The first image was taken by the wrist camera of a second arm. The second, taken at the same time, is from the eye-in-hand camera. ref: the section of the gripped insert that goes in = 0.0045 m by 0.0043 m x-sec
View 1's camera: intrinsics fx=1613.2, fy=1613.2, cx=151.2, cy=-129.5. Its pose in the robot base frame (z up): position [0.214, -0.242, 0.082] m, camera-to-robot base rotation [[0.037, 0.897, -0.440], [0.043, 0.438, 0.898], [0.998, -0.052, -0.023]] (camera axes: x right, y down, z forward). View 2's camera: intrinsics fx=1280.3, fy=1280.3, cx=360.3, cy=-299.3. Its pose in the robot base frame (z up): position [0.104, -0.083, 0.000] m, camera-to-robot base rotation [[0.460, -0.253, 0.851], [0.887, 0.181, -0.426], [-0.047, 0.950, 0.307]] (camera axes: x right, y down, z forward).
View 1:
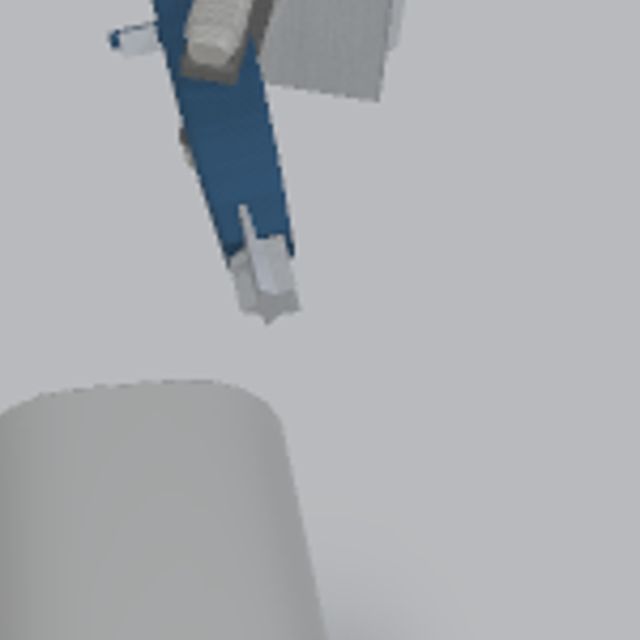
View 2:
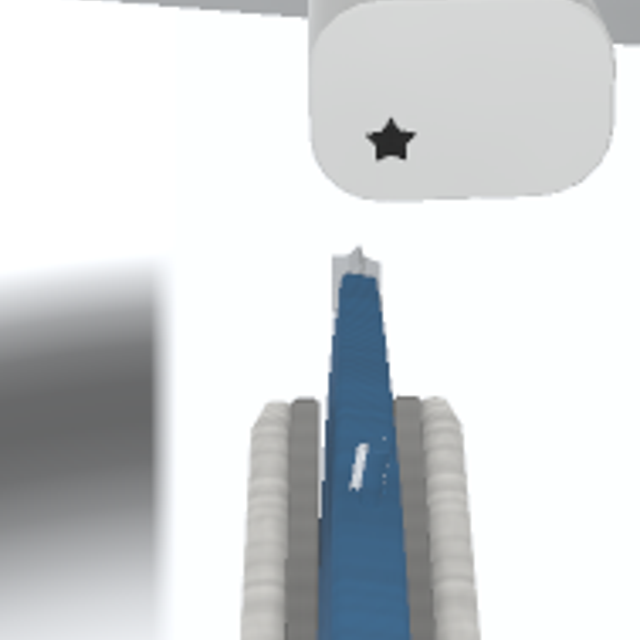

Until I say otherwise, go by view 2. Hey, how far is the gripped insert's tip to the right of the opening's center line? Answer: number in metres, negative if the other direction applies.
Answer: -0.0044

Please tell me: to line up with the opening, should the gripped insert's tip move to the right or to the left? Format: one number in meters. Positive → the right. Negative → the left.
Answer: 0.0044

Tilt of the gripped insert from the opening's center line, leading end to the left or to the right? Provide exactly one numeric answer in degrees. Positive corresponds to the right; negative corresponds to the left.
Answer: 1

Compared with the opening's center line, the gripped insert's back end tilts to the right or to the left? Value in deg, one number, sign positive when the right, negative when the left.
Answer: -1

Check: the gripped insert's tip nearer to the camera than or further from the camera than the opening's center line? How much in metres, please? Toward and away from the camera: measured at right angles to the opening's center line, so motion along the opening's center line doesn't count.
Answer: 0.0072 m further

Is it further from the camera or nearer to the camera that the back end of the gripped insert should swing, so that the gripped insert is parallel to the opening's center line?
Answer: Further

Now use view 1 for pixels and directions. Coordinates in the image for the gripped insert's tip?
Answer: [273, 305]

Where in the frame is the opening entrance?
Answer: [184, 451]

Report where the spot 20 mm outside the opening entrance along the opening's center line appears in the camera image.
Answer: [151, 233]

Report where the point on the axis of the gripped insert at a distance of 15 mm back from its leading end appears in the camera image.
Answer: [235, 154]

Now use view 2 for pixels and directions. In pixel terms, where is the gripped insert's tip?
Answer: [355, 265]

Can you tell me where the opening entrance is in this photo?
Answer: [390, 141]

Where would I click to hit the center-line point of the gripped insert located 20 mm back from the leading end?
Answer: [358, 425]

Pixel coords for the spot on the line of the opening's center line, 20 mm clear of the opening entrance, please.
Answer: [406, 273]

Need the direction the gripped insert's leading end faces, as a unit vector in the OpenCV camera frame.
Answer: [-0.02, -0.19, 0.98]

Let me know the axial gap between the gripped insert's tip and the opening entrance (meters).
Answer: 0.0084

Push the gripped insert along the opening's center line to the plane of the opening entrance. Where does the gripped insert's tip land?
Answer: [351, 210]

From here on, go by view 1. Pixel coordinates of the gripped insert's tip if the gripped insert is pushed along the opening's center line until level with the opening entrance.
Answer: [294, 403]
